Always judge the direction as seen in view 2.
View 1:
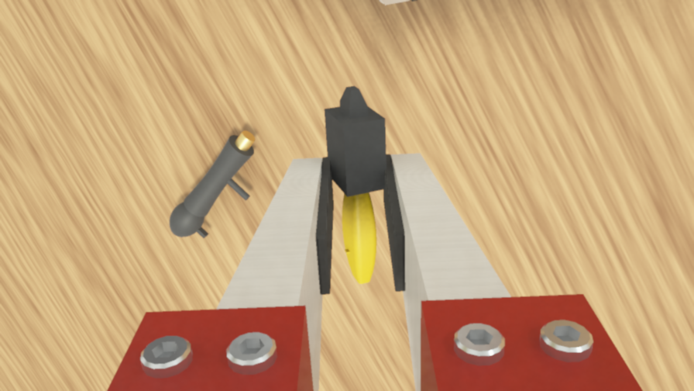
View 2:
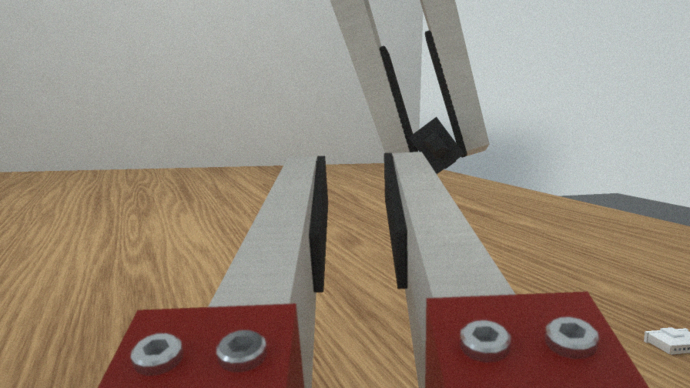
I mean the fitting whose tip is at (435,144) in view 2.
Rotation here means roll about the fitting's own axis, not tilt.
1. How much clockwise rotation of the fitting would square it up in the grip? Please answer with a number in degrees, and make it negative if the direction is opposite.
+20
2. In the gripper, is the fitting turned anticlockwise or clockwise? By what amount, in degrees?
Anticlockwise, 20°
